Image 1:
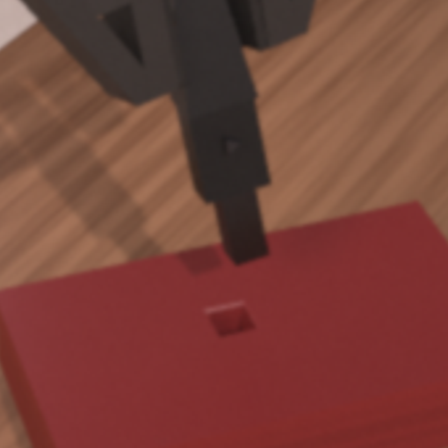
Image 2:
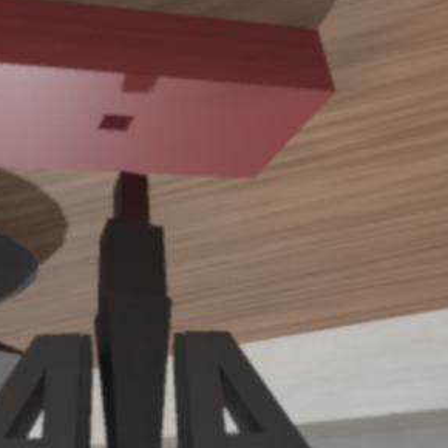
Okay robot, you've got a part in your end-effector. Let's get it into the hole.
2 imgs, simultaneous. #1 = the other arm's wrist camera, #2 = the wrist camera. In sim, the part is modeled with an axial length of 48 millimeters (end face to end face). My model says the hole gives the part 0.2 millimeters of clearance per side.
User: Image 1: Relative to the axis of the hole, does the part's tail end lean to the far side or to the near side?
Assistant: far side
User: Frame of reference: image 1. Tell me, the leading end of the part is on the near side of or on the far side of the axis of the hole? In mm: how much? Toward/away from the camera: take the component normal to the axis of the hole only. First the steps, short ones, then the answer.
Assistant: Image 1: tip at [246, 254], hole at [232, 318]
Image 2: tip at [130, 181], hole at [116, 122]
Let g be the gap along the axis, d the offset away from image 1's camera, and s the offset to the right in image 1
s ≈ 1.3 mm
In image 1 it looks 6.9 mm out along the axis: 0.76 g + 0.66 d = 6.9
In image 2 it looks 7.9 mm out along the axis: 0.89 g - 0.36 d + 0.28 s = 7.9
Solving: g = 8.7 mm, d = 0.5 mm
Answer: far side, 0.5 mm
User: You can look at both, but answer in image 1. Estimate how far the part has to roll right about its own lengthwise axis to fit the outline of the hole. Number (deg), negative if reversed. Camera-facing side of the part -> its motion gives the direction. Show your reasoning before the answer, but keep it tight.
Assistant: Across its tip, its midline runs from [229, 260] to [264, 248]
Matched to the hole, that would run from [229, 260] to [263, 248]
So it's rolled about 1° left
Answer: 1
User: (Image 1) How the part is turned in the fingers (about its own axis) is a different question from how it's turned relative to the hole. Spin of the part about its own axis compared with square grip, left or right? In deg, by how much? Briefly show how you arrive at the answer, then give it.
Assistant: Across its tip, its midline runs from [229, 260] to [264, 248]
Square in the fingers, that would run from [231, 261] to [261, 247]
So it's rolled about 16° left
Answer: left, 16°
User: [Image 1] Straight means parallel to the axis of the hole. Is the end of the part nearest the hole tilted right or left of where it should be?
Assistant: right
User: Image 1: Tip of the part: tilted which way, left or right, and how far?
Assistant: 13° to the right
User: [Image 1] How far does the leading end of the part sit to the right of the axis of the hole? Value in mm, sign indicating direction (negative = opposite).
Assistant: 1.3
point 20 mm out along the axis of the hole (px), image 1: [237, 172]
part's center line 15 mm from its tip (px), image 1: [220, 127]
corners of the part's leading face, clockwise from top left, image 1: [223, 253], [258, 242], [270, 255], [235, 267]
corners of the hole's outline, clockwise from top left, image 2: [105, 114], [135, 116], [127, 130], [98, 128]
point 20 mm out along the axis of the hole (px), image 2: [125, 268]
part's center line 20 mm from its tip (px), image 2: [132, 324]
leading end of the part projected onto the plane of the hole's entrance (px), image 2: [126, 123]
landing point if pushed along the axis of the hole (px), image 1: [244, 315]
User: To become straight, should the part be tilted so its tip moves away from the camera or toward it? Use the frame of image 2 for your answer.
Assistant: It should be tilted so its tip moves toward the camera.
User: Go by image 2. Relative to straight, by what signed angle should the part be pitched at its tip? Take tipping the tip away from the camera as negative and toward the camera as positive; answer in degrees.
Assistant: +17°
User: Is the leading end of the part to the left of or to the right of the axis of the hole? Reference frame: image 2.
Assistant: right
